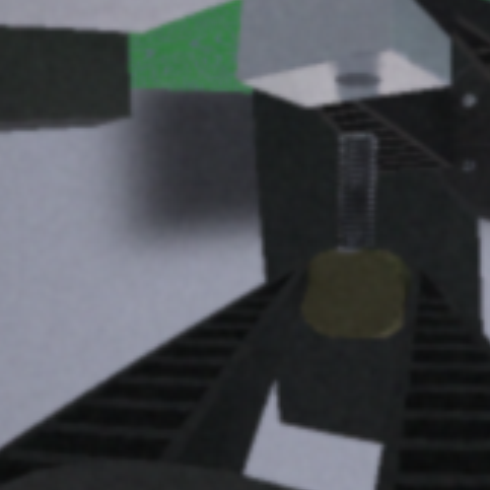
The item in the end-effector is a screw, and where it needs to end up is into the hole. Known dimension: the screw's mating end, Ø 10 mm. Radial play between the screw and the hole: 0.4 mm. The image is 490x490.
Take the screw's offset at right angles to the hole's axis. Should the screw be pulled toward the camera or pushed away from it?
pulled
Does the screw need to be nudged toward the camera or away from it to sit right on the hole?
Toward it
